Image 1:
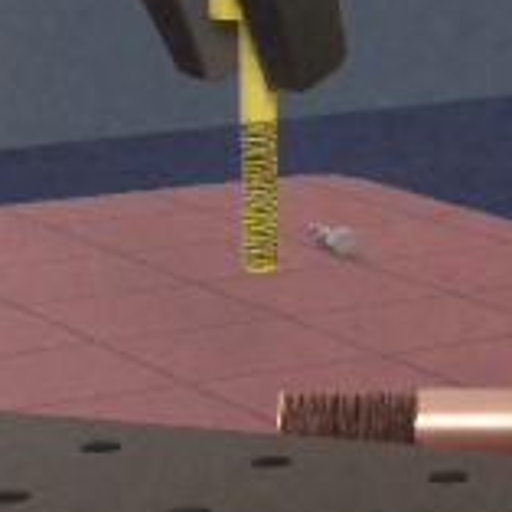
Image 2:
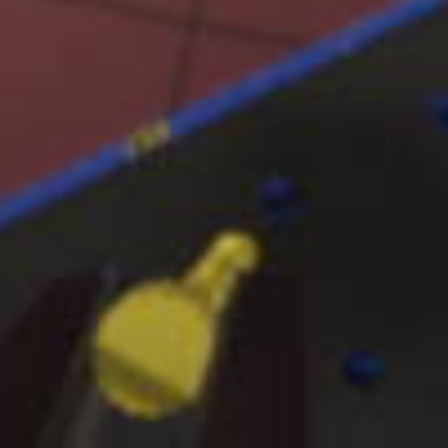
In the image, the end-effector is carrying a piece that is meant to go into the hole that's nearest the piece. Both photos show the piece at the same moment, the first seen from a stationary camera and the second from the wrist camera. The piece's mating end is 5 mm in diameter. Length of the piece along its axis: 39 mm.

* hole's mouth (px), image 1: (271, 461)
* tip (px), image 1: (261, 268)
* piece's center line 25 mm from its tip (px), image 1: (257, 86)
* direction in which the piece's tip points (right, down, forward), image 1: [0.00, 0.99, 0.13]
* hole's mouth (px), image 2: (279, 200)
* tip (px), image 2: (235, 253)
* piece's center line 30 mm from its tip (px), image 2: (176, 326)
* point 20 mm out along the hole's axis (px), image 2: (252, 234)
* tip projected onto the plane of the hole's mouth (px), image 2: (274, 205)
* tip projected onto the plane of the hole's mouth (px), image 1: (264, 461)
